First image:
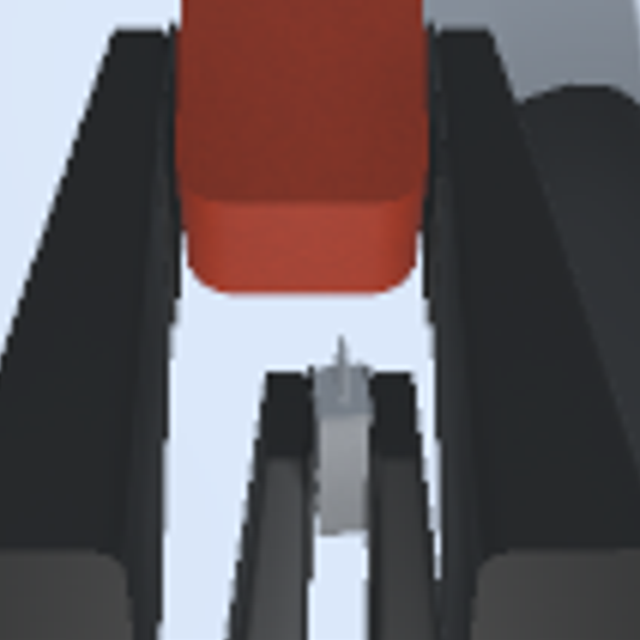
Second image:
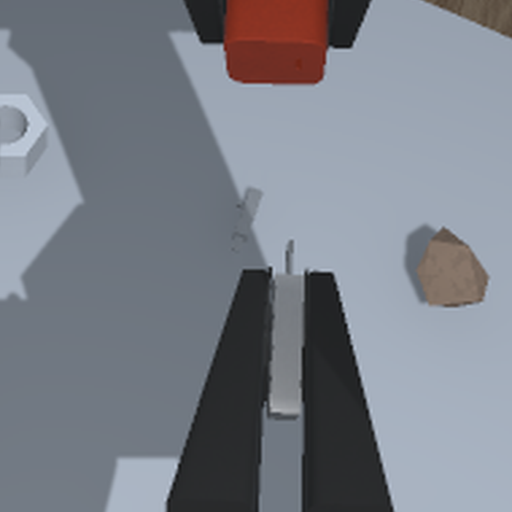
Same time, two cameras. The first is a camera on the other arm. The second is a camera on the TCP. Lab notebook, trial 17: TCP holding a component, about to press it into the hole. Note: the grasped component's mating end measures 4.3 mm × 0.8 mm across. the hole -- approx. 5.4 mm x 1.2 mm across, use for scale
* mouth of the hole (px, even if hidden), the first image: (354, 183)
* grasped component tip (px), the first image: (342, 351)
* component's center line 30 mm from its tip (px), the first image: (337, 506)
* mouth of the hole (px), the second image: (298, 63)
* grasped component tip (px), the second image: (289, 243)
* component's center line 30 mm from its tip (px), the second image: (283, 408)
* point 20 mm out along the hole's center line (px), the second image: (294, 164)
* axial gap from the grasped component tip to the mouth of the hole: 34.7 mm
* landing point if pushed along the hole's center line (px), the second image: (296, 64)
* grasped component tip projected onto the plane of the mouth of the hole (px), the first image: (350, 181)
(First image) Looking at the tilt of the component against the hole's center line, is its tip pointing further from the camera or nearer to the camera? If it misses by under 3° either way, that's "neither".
further
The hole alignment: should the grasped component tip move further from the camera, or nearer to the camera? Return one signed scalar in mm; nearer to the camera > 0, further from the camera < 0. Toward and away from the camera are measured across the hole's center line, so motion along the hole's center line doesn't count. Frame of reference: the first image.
0.2
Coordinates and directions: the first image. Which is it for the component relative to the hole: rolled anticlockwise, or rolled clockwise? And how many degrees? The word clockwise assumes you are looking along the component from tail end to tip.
Can't tell exactly from this view: somewhere between 14° clockwise and 16° anticlockwise. A closer look or another angle would help.
